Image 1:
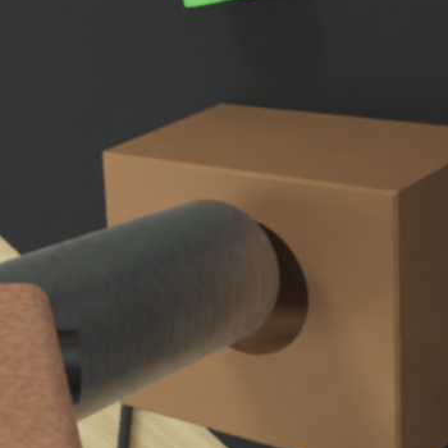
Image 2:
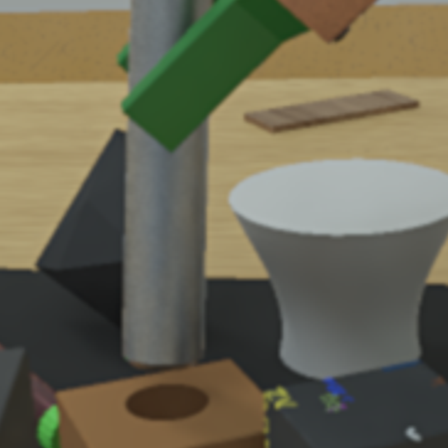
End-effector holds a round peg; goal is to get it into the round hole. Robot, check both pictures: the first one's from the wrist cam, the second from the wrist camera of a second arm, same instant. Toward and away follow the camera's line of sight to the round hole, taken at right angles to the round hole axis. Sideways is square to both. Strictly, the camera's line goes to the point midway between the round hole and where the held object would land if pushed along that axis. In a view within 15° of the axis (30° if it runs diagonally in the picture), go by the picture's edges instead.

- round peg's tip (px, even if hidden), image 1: [217, 268]
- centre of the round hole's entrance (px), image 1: [243, 285]
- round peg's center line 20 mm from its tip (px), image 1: [140, 300]
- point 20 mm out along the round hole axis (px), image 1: [153, 336]
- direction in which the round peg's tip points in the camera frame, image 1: [0.62, -0.14, 0.78]
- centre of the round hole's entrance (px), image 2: [167, 401]
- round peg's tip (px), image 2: [163, 362]
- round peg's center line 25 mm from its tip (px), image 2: [165, 255]
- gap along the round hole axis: 7.5 mm
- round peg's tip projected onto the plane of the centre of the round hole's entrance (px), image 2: [165, 392]
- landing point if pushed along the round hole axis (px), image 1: [249, 251]
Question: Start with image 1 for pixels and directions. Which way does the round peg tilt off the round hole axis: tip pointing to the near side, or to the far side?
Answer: far side
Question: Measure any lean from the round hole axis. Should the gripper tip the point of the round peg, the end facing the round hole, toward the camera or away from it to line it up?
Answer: Toward the camera
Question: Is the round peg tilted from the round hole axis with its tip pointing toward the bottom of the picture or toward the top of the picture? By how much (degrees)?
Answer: 3 degrees down
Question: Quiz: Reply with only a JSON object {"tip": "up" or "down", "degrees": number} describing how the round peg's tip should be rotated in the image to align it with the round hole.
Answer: {"tip": "up", "degrees": 3}
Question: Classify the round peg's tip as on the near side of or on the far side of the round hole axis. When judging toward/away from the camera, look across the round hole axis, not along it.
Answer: near side
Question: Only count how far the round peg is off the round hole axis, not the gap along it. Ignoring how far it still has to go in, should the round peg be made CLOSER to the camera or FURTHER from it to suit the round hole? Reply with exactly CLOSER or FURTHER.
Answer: FURTHER
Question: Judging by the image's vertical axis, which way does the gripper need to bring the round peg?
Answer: Down
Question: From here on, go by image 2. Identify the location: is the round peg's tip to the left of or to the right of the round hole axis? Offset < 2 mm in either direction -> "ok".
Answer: ok
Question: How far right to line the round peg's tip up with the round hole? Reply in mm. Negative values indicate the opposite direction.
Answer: 0.3
